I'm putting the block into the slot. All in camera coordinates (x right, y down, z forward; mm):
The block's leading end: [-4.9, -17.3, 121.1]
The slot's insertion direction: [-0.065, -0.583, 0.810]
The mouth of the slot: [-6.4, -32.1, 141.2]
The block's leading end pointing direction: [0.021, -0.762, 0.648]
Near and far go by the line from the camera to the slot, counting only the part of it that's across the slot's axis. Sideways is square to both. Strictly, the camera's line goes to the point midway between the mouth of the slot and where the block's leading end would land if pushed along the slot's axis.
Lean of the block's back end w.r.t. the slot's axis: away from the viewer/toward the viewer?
Away

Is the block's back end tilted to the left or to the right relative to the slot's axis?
Left

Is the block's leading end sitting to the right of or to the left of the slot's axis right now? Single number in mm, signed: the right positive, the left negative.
-0.2

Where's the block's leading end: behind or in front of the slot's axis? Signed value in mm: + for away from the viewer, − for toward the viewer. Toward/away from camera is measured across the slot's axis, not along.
0.3
